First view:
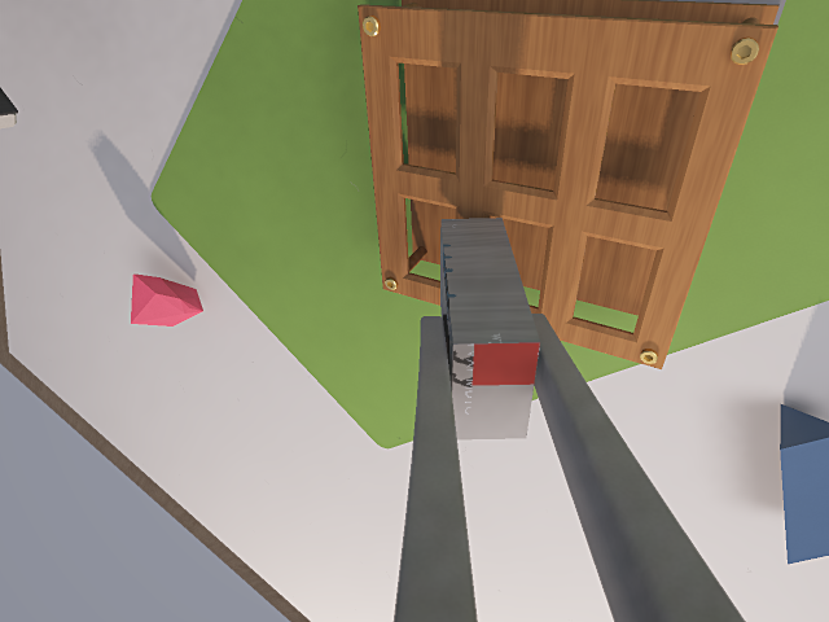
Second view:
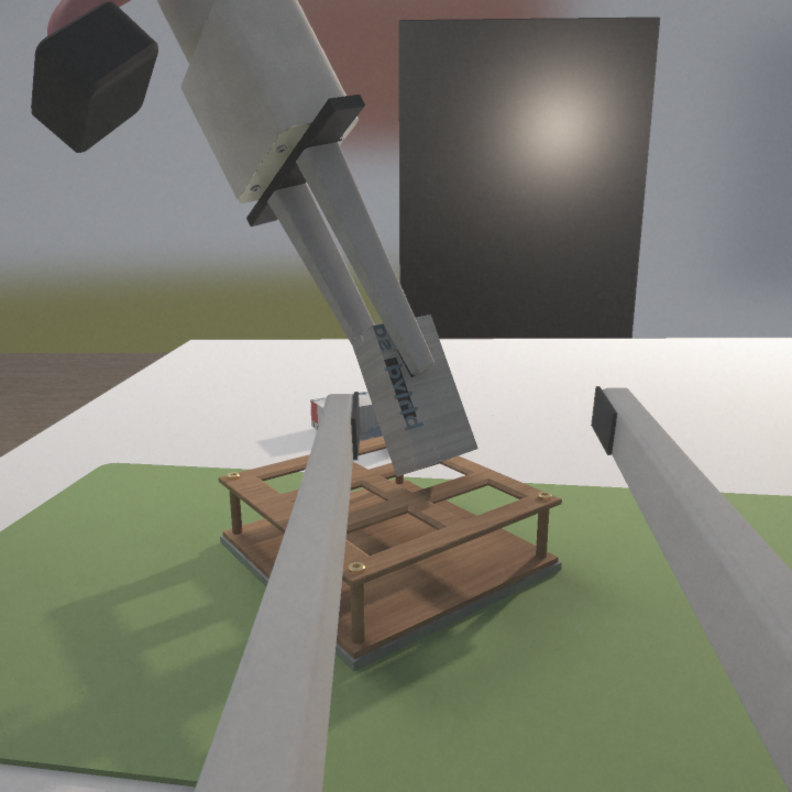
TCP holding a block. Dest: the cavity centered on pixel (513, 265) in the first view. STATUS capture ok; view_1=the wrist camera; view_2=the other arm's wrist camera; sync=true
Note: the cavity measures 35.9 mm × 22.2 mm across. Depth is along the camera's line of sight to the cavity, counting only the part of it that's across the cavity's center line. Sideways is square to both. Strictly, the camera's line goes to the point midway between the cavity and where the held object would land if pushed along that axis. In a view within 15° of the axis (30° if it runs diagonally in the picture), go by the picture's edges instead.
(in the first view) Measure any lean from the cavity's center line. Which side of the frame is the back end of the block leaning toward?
Right
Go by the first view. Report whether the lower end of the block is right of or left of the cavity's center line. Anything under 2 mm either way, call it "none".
Left
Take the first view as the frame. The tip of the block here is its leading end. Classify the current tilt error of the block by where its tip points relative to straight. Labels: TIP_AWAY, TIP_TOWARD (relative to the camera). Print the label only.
TIP_AWAY
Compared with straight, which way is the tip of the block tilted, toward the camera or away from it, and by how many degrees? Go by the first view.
Away from the camera, 16°
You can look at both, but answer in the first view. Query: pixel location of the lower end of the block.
(469, 262)
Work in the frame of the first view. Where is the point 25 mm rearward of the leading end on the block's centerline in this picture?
(476, 300)
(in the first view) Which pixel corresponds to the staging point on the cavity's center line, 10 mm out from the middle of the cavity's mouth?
(503, 279)
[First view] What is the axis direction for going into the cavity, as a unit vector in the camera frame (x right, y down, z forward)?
[0.47, -0.56, 0.68]
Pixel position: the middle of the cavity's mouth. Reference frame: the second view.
(427, 473)
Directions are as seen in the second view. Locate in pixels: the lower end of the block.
(437, 462)
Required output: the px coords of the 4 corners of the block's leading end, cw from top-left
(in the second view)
(396, 477), (452, 457), (478, 448), (421, 468)
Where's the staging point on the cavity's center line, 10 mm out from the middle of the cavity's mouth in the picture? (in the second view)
(427, 454)
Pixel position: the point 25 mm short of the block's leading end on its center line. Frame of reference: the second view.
(420, 412)
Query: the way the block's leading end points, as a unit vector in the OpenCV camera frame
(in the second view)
[0.32, 0.94, -0.12]
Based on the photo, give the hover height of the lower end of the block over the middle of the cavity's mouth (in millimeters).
11.0
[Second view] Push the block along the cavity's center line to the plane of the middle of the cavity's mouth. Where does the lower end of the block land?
(437, 484)
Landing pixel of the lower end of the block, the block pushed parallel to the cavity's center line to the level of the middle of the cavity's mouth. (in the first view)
(481, 247)
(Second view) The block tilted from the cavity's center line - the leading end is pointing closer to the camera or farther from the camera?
Closer
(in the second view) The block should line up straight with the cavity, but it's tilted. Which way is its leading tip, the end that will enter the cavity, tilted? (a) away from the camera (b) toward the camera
b
